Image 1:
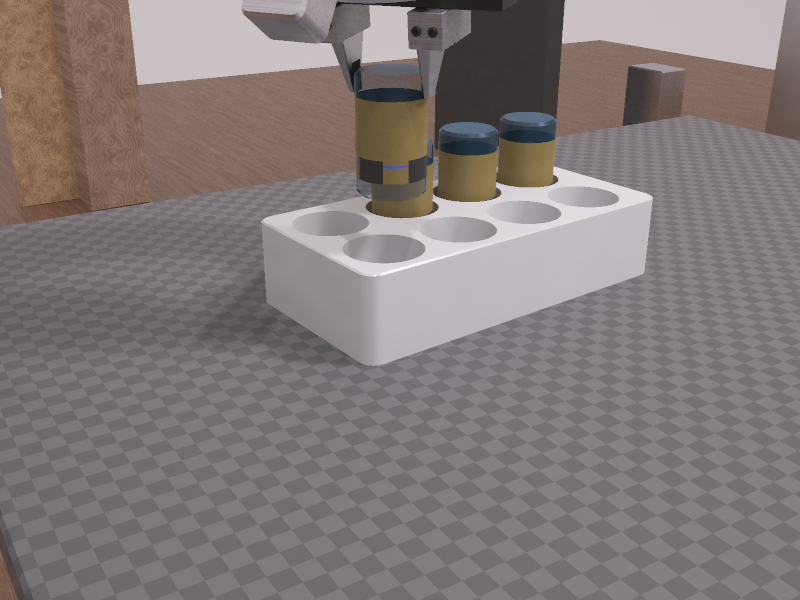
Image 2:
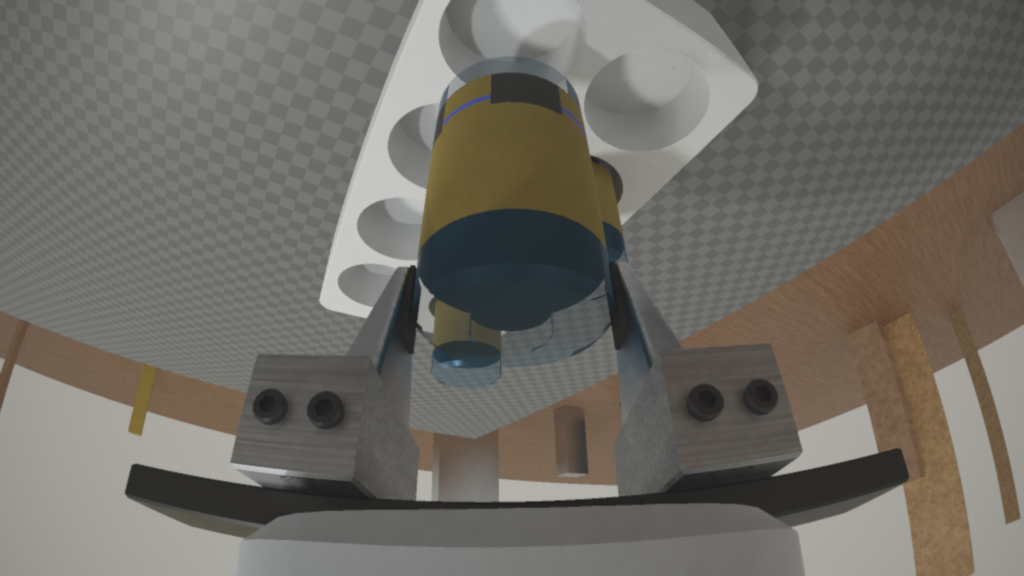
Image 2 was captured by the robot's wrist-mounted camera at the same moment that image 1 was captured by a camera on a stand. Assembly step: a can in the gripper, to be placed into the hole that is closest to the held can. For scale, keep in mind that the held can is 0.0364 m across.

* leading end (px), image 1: (391, 192)
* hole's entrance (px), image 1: (384, 248)
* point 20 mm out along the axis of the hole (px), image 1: (383, 212)
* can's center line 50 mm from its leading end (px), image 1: (391, 95)
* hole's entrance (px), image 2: (512, 38)
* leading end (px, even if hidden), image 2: (509, 112)
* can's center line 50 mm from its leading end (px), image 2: (512, 270)
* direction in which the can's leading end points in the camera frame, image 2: [-0.02, -0.84, 0.54]
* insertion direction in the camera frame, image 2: [-0.02, -0.85, 0.53]
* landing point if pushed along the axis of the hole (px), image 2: (508, 56)
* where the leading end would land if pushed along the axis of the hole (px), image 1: (391, 244)
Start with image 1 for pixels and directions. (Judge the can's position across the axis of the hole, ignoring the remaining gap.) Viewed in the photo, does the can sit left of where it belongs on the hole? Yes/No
No
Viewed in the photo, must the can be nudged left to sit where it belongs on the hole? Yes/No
Yes
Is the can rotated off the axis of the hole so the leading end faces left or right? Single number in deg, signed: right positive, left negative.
0
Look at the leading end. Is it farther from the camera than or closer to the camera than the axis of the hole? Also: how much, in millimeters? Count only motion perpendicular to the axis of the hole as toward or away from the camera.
farther, 5 mm
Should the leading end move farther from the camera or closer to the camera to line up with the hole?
closer
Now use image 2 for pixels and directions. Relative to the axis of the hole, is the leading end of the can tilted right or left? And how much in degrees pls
0°
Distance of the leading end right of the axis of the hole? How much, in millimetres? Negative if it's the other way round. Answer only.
-1
